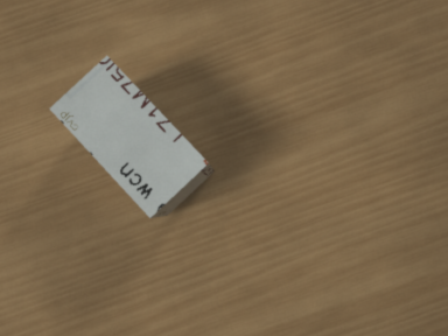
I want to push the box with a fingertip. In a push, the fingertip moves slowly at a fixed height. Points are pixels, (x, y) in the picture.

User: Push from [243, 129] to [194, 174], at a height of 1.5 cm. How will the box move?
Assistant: It slides, and turns clockwise by about 30° (seen from above).
